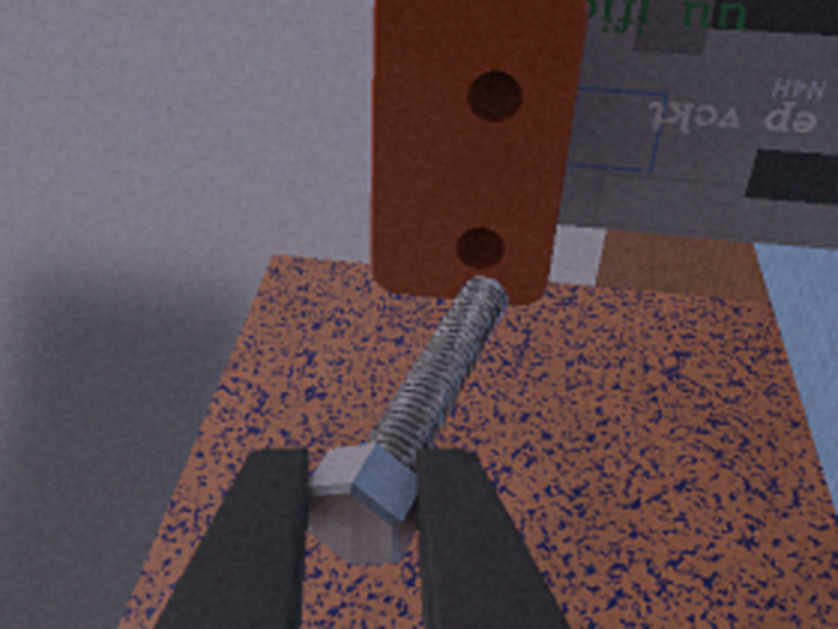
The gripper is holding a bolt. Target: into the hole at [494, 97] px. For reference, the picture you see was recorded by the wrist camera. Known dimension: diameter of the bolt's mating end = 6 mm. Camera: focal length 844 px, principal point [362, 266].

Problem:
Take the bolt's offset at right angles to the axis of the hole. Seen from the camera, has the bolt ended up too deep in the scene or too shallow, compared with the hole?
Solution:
Too deep

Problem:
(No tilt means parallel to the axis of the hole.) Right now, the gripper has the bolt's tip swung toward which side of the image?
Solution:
Right

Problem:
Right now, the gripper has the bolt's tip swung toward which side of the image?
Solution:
Right

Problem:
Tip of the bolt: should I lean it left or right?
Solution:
Left.
